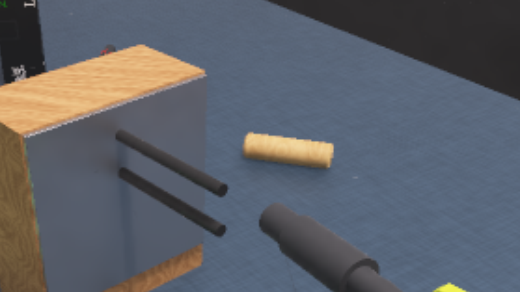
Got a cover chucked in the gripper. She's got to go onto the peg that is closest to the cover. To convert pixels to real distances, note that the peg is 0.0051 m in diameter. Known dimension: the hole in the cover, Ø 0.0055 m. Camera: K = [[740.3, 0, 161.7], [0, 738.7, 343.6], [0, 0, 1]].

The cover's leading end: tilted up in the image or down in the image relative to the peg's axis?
up

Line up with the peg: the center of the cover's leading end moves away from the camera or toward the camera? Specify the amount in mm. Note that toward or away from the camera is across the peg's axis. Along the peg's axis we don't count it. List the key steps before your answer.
Leading end at (272, 218), peg at (222, 190)
Gap along the axis ≈ 26.6 mm
Pushed straight on, it lands at (219, 188)
Its miss has a component of 4.1 px toward the camera
Scale that way ≈ 1.75 px/mm
Offset = 4.1 / 1.75 = 2.3 mm
Answer: away, 2.3 mm

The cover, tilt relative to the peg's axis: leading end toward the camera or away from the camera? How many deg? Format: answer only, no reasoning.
away, 12 degrees

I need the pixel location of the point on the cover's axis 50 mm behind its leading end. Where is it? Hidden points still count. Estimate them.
(369, 287)

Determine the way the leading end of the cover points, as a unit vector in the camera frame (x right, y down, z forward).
[-0.45, -0.53, 0.72]

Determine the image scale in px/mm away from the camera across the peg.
1.7

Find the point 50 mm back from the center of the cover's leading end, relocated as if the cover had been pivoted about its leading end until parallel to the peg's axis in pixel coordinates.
(394, 284)
